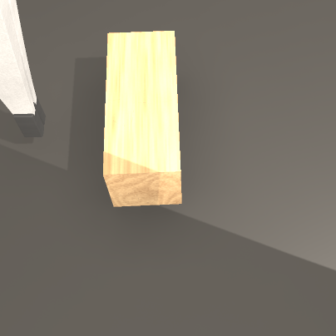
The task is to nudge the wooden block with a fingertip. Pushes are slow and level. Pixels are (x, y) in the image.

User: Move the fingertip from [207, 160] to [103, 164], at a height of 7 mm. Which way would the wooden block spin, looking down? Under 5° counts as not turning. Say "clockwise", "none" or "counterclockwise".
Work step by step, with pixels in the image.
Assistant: In the image, it goes mostly left.
The center of mass is at [144, 117]. Projected to the push's height, it's at [146, 129].
The push's line passes below the center of mass.
Pushing left, below the center of mass, turns it clockwise.
Answer: clockwise
